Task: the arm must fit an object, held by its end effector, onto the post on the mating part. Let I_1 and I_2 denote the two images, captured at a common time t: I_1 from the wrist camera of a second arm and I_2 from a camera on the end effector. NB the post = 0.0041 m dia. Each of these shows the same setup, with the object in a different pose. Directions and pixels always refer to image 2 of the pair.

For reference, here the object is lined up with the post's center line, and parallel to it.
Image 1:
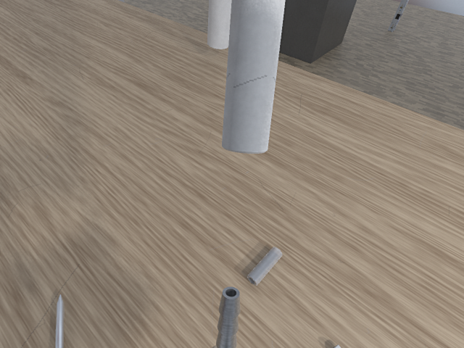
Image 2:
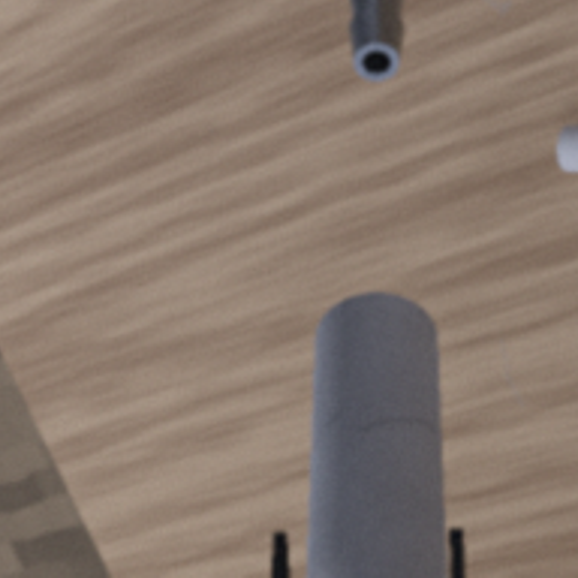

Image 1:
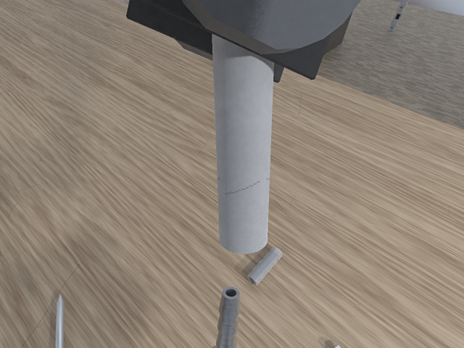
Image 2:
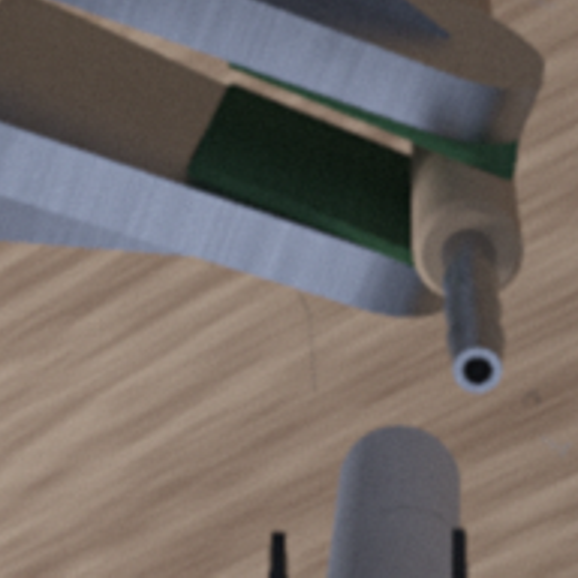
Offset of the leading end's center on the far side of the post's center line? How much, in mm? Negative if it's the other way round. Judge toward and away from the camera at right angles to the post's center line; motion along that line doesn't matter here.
-1.1
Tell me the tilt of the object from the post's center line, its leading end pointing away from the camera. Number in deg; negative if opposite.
6.4
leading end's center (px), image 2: (400, 481)
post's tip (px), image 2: (477, 370)
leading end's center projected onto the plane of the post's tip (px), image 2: (399, 358)

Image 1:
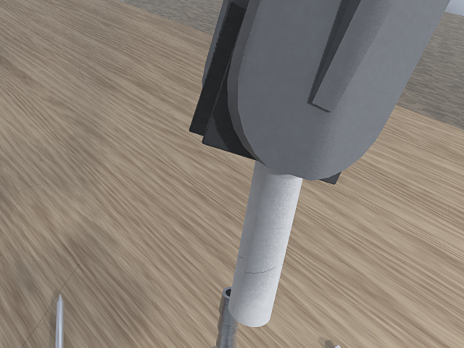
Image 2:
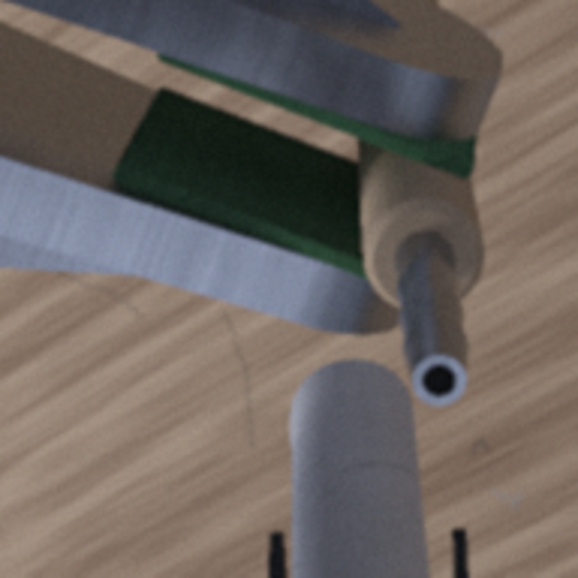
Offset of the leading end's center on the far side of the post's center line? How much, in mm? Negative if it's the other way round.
1.1
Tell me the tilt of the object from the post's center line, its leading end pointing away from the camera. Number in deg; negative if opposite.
-5.2
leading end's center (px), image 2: (352, 409)
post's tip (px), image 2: (439, 380)
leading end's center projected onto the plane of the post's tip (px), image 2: (352, 405)

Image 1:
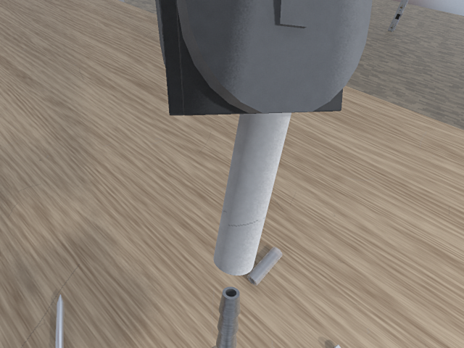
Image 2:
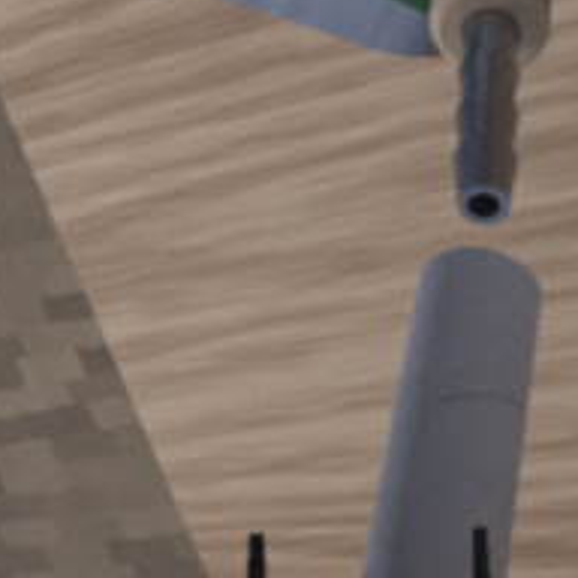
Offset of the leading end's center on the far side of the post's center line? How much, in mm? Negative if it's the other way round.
-0.1
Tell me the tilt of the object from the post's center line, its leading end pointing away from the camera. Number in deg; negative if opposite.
-3.9
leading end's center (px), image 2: (480, 286)
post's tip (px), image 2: (483, 205)
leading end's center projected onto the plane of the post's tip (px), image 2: (483, 203)

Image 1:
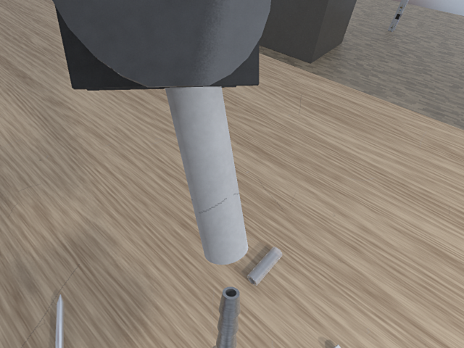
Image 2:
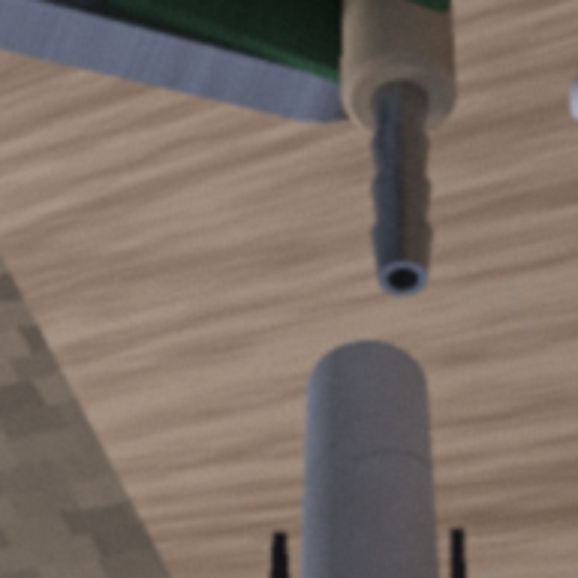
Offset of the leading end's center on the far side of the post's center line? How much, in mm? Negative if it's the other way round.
-2.4
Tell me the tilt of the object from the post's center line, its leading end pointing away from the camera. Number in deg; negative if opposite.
14.2
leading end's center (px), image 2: (367, 389)
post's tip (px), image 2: (403, 279)
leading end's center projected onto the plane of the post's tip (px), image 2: (367, 253)

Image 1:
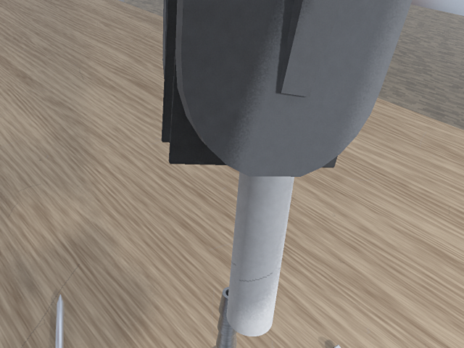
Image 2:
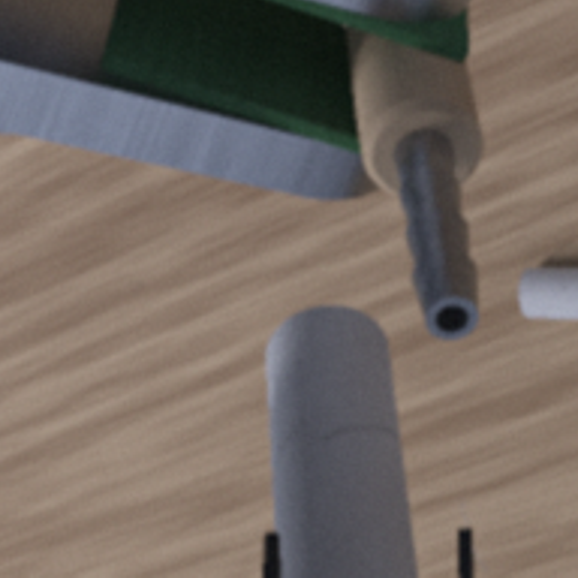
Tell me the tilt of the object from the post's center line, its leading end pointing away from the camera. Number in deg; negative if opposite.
0.0
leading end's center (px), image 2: (327, 350)
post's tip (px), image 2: (452, 318)
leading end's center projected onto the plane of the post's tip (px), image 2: (325, 332)
